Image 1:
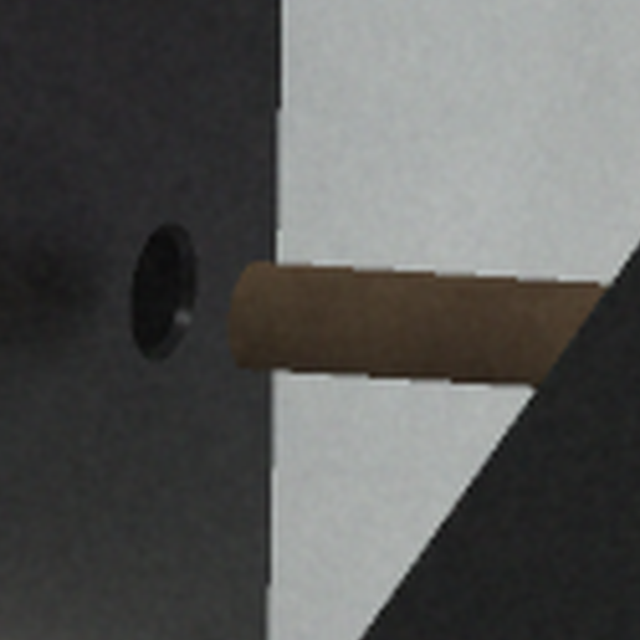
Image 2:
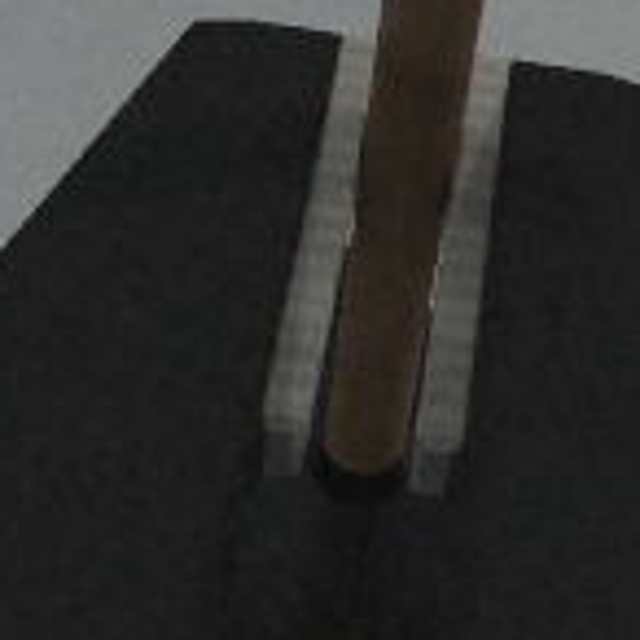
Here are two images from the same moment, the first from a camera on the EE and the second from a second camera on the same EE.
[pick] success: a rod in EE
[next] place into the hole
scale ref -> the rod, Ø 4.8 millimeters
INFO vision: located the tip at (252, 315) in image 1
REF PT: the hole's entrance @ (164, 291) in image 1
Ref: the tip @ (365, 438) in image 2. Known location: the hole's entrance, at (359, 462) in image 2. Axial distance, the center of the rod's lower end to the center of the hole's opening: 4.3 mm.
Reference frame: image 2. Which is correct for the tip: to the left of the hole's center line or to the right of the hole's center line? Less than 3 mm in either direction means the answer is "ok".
ok
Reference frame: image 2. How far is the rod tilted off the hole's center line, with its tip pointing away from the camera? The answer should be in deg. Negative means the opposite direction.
0
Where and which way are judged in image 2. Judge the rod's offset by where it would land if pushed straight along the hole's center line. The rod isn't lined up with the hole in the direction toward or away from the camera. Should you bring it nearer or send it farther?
Farther
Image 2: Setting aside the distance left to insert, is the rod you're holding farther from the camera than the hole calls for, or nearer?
Nearer
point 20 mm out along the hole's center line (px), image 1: (604, 319)
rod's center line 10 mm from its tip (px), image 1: (473, 329)
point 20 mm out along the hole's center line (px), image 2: (388, 270)
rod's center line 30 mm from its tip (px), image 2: (415, 115)
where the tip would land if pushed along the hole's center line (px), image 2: (359, 476)
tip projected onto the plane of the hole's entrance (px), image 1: (156, 309)
